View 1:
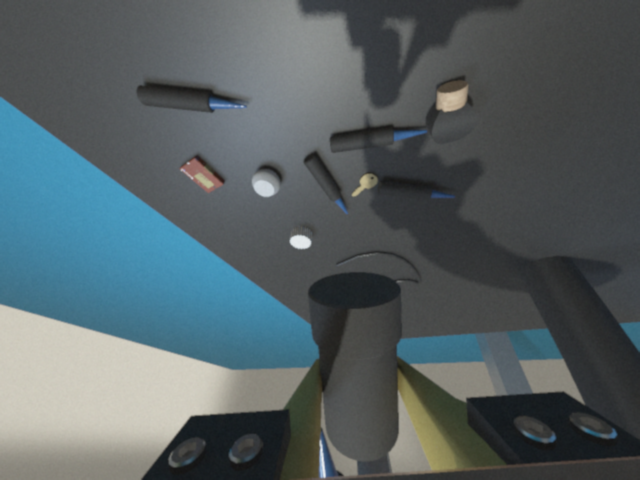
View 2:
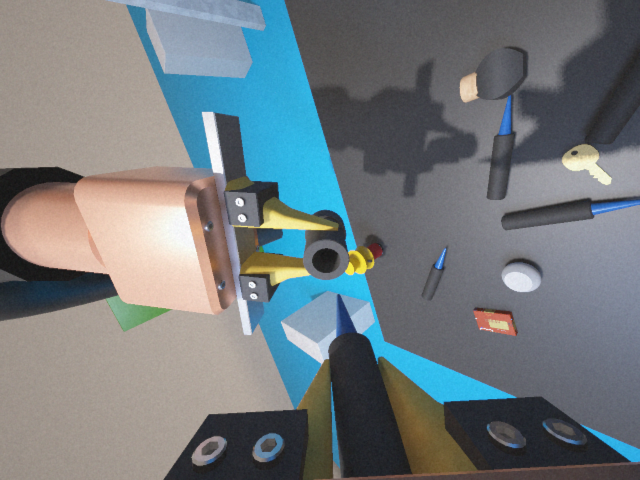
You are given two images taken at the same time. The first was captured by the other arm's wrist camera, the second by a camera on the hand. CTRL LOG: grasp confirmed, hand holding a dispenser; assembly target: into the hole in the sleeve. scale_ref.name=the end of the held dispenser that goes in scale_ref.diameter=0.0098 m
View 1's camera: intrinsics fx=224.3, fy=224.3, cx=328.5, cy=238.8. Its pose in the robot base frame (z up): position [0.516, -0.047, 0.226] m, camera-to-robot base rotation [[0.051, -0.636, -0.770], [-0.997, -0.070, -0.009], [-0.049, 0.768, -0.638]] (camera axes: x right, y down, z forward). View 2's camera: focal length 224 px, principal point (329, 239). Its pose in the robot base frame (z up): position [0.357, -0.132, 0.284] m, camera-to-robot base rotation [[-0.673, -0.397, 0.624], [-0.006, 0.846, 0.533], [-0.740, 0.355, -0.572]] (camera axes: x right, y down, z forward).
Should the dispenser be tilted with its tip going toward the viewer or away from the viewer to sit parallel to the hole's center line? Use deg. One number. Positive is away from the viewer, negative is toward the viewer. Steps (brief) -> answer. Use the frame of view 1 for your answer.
Tip at (319, 429)
20 mm back along its center line: (326, 470)
If it were straight, that would be at (324, 475)
The difference has a component of 4.0 px away from the viewer
At about 3.18 px/mm, that's 4.0 / 3.18 = 1.3 mm
Its rear end leans asin(1.3 / 20) = 4° that way, so its tip points toward the viewer
So: 4
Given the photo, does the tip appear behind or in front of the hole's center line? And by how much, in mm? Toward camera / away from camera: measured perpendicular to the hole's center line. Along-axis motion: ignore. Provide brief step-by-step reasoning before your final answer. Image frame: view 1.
View 1: tip at (319, 429), hole at (361, 421)
View 2: tip at (338, 295), hole at (326, 260)
Let g be the gap along the axis, d the offset away from view 1's camera, and s the offset to the right in view 1
s ≈ -14.2 mm
In view 1 it looks 2.5 mm out along the axis: 0.66 g - 0.75 d - 0.09 s = 2.5
In view 2 it looks 5.5 mm across the axis (right is positive): 1.0 d + 0.06 s = 5.5
Solving: g = 9.1 mm, d = 6.4 mm
So: behind, 6.4 mm
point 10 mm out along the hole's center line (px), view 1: (362, 447)
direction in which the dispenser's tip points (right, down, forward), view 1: [-0.11, -0.97, -0.23]
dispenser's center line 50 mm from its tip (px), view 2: (361, 401)
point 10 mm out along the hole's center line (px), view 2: (326, 271)
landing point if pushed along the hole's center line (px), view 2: (337, 284)
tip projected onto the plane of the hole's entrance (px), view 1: (317, 407)
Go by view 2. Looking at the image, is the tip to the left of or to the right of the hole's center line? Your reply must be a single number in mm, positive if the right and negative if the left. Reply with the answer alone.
4.8
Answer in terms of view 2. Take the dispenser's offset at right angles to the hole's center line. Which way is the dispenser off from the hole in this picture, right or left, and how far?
Right, 4.8 mm
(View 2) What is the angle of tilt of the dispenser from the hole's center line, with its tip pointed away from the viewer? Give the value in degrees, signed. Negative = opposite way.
2
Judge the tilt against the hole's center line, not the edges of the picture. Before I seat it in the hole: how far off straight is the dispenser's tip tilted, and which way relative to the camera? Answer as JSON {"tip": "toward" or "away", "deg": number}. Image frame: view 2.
{"tip": "away", "deg": 2}
